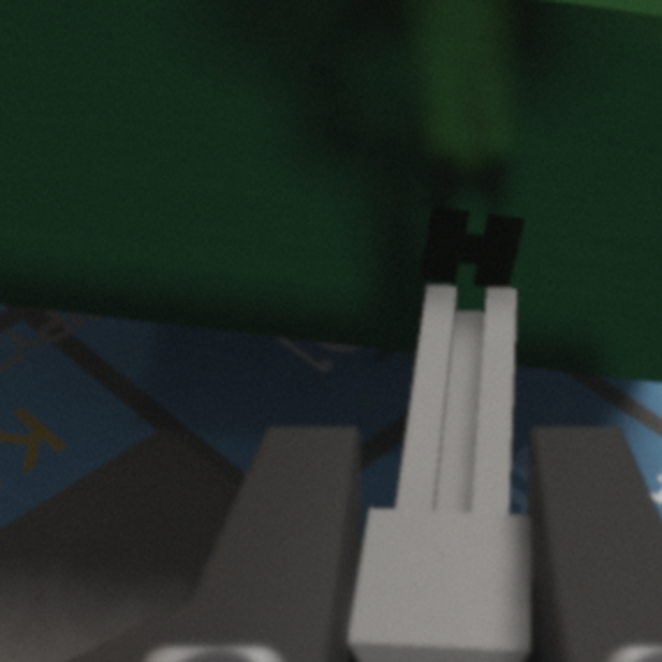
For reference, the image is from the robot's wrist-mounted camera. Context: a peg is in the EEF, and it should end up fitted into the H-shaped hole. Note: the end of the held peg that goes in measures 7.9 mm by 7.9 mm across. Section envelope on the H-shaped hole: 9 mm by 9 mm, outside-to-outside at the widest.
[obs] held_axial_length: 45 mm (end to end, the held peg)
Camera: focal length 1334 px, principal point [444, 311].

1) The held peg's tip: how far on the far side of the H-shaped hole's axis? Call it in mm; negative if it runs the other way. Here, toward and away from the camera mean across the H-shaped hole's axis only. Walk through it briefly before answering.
Tip at [471, 324], H-shaped hole at [471, 249]
Gap along the axis ≈ 11.0 mm
Pushed straight in, it lands at [470, 249]
Its miss has a component of 0.1 px farther from the camera
Scale that way ≈ 8.12 px/mm
Offset = 0.1 / 8.12 = 0.0 mm
=> 0.0

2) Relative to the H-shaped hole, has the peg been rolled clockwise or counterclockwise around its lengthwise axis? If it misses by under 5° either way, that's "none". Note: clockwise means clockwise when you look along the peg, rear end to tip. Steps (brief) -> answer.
Across its tip, its midline runs from [427, 322] to [514, 325]
Matched to the H-shaped hole, that would run from [428, 317] to [514, 331]
So it's rolled about 9° counterclockwise
=> counterclockwise

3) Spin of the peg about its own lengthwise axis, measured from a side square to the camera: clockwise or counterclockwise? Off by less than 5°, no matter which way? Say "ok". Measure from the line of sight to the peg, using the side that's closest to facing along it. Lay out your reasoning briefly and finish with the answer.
Across its tip, its midline runs from [427, 322] to [514, 325]
Square to the camera, that would run from [427, 320] to [514, 328]
So it's rolled about 3° counterclockwise
=> ok

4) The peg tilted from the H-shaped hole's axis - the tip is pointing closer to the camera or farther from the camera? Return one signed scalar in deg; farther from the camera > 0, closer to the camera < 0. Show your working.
Tip at [471, 324]
30 mm back along its center line: [451, 553]
If it were straight, that would be at [472, 592]
The difference has a component of 35.7 px closer to the camera
At about 8.64 px/mm, that's 35.7 / 8.64 = 4.1 mm
Its rear end leans asin(4.1 / 30) = 8° that way, so its tip points farther from the camera
=> 8

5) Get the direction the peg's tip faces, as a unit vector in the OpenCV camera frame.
[0.06, -0.54, 0.84]
